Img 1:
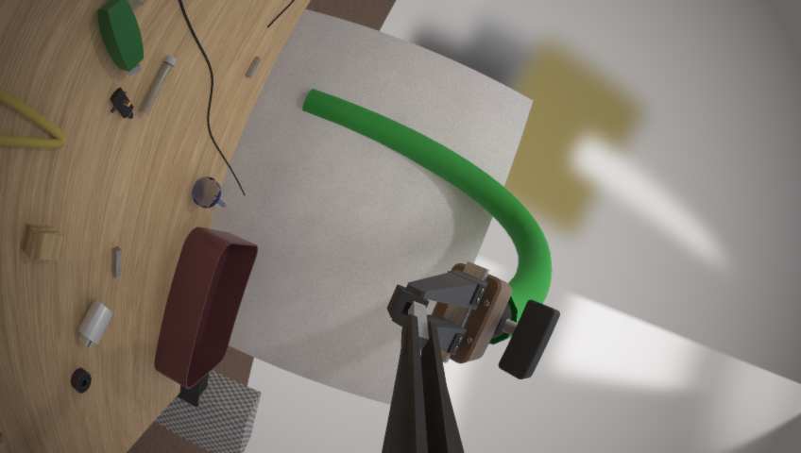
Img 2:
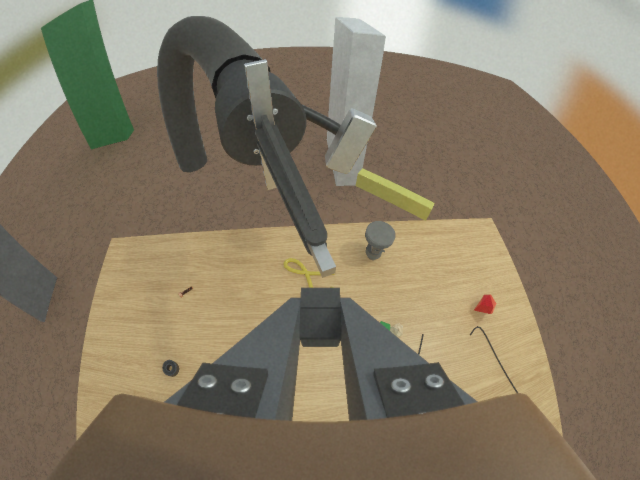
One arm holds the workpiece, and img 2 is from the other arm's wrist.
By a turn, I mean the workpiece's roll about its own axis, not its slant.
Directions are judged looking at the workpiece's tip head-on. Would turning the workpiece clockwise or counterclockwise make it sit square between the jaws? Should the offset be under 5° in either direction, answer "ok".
ok
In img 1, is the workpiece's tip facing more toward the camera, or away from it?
Away
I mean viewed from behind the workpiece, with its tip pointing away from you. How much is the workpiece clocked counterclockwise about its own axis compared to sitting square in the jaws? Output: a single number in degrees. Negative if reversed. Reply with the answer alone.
0
